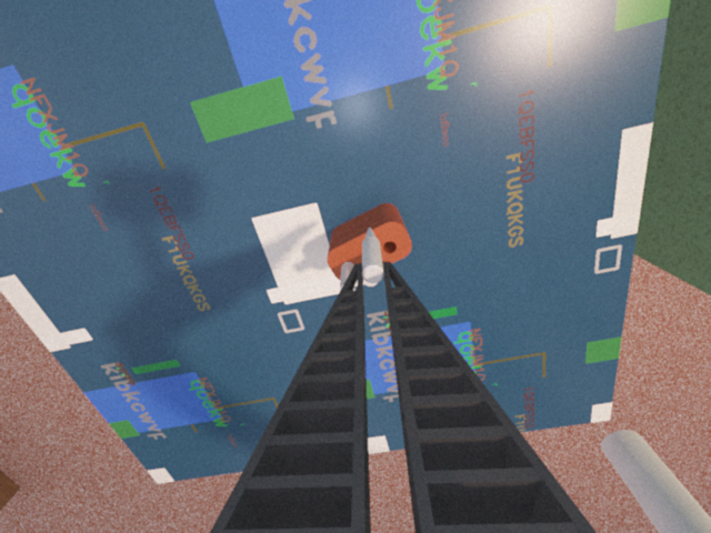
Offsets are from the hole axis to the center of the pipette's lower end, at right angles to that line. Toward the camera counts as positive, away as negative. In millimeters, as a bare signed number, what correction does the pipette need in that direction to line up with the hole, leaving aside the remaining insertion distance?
-27.7
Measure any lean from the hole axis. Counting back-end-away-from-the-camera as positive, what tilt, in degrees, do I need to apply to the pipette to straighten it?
-2 degrees
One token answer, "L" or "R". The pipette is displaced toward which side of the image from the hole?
L
